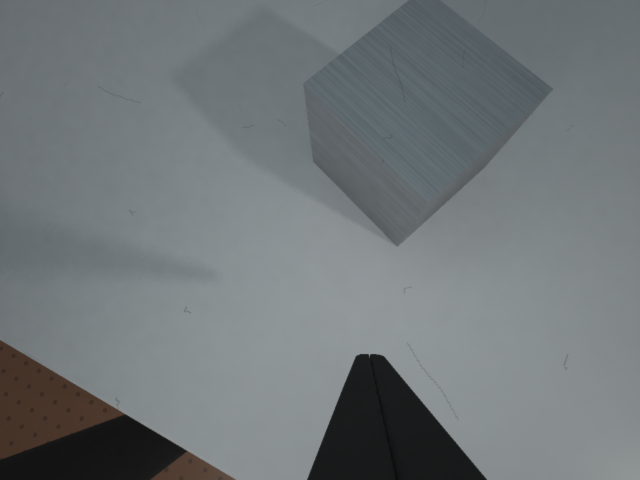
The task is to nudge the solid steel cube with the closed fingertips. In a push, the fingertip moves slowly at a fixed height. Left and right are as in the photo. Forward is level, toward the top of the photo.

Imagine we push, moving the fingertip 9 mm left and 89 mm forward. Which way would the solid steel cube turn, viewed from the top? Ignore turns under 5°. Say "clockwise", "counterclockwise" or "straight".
clockwise

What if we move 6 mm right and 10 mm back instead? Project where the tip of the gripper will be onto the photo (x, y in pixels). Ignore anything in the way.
(391, 397)

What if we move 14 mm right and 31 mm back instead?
(426, 478)
